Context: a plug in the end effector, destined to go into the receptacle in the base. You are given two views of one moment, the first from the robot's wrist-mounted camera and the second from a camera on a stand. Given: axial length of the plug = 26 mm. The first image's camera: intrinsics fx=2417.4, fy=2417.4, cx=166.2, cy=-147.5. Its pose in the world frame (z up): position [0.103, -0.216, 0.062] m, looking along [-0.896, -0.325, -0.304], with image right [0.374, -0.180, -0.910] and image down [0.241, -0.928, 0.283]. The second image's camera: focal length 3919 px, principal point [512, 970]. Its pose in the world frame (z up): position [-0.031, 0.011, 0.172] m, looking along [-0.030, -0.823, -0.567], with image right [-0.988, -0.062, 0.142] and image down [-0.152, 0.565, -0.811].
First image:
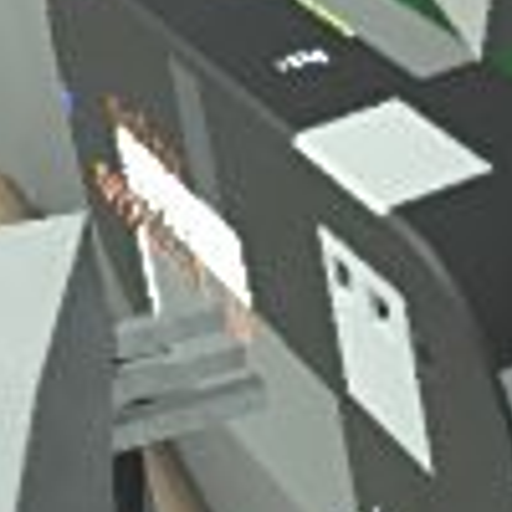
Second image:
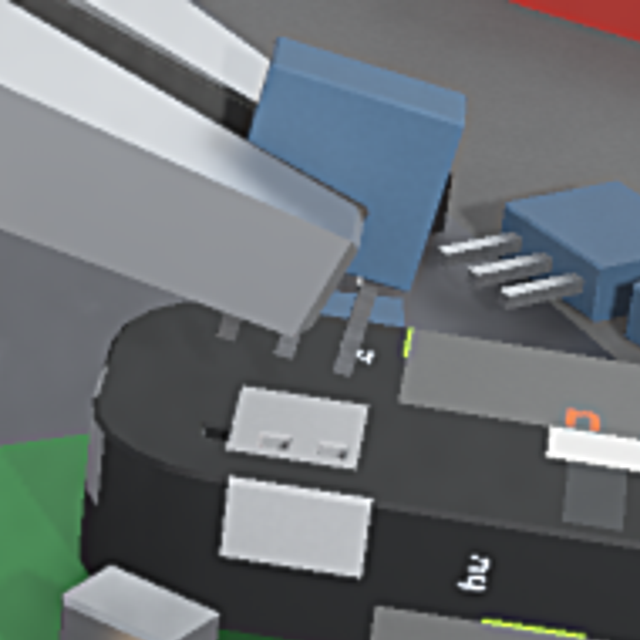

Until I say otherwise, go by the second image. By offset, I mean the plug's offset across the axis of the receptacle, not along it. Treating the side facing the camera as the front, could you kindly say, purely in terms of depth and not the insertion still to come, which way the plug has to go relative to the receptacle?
Toward the back
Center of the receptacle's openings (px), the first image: [379, 313]
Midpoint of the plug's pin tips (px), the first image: [242, 350]
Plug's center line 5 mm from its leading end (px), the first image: [160, 373]
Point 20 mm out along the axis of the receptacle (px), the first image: [70, 432]
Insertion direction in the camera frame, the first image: [0.91, -0.28, 0.30]
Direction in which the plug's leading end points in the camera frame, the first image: [0.96, -0.23, 0.15]
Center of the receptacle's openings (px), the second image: [273, 440]
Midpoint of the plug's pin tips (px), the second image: [284, 352]
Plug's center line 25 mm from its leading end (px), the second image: [368, 87]
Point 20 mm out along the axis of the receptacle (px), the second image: [299, 227]
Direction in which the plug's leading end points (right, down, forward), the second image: [-0.30, 0.77, 0.56]
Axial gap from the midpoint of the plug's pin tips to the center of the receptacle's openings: 9 mm
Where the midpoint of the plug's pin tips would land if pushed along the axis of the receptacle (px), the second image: [273, 445]
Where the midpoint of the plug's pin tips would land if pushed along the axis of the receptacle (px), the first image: [377, 298]
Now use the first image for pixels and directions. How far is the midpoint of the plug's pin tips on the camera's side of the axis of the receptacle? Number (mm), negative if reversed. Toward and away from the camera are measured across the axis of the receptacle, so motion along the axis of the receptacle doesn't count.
0
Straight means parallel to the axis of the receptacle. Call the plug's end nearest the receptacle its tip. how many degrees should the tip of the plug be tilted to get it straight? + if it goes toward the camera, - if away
-8.0°
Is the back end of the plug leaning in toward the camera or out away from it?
away
